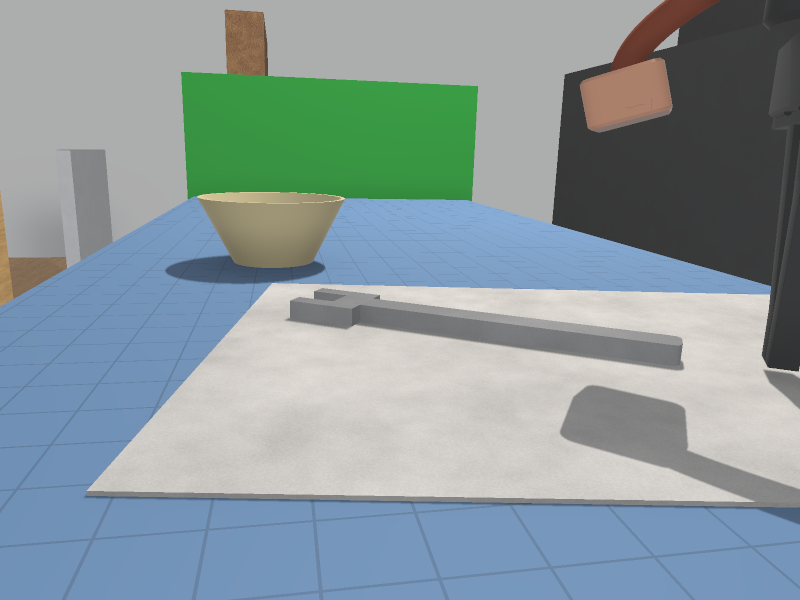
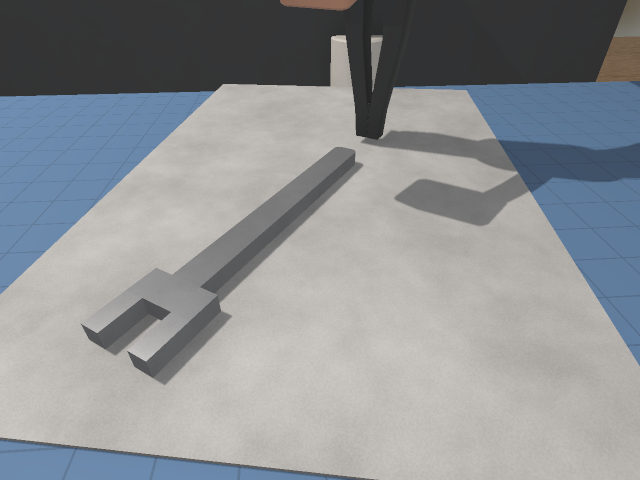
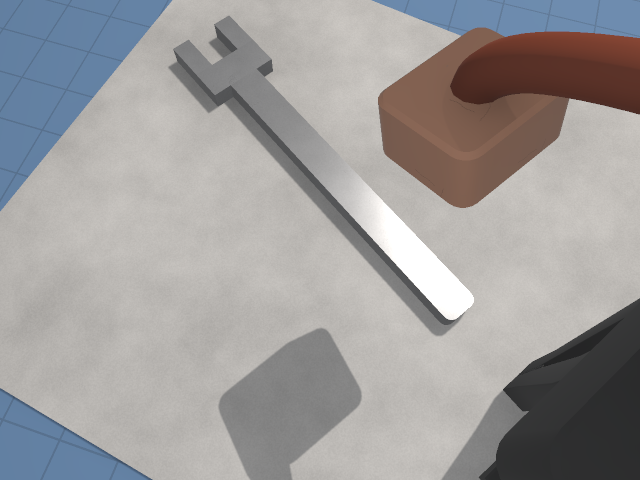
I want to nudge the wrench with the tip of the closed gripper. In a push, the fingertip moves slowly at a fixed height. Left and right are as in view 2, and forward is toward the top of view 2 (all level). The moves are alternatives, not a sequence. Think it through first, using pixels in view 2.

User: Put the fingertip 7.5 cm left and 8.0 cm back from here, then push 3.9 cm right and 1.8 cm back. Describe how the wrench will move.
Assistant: Center of mass: (257, 229)
Path: (275, 179) to (330, 192)
Looking along the push, its line passes 5.7 cm left of the center of mass.
Pushing on the left turns it clockwise.
Answer: It slides, and turns clockwise by about 20° (seen from above).

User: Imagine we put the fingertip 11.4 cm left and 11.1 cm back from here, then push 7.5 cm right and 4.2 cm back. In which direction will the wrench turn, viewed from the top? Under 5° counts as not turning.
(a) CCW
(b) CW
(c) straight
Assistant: Center of mass: (257, 229)
Path: (210, 201) to (327, 239)
Looking along the push, its line passes 1.0 cm left of the center of mass.
Pushing on the left turns it clockwise.
Answer: b

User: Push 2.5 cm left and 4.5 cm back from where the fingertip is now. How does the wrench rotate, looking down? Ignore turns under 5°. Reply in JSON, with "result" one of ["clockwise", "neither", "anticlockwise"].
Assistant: Center of mass: (257, 229)
Path: (369, 135) to (342, 157)
Looking along the push, its line passes 0.1 cm left of the center of mass.
That leaves almost no lever to turn it.
Answer: {"result": "neither"}

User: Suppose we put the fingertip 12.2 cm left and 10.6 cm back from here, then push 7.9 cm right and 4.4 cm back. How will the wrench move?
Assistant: Center of mass: (257, 229)
Path: (200, 198) to (321, 238)
Looking along the push, its line passes 1.0 cm left of the center of mass.
Pushing on the left turns it clockwise.
Answer: It slides, and turns clockwise by about 25° (seen from above).

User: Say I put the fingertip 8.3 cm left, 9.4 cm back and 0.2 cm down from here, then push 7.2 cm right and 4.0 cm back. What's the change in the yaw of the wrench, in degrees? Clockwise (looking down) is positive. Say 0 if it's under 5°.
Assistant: Center of mass: (257, 229)
Path: (261, 191) to (371, 223)
Looking along the push, its line passes 4.0 cm left of the center of mass.
Pushing on the left turns it clockwise.
Answer: 38

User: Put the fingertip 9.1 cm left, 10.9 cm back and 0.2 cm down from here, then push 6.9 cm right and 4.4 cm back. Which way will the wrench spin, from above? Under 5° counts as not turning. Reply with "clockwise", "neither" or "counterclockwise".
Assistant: Center of mass: (257, 229)
Path: (246, 202) to (356, 242)
Looking along the push, its line passes 2.1 cm left of the center of mass.
Pushing on the left turns it clockwise.
Answer: clockwise
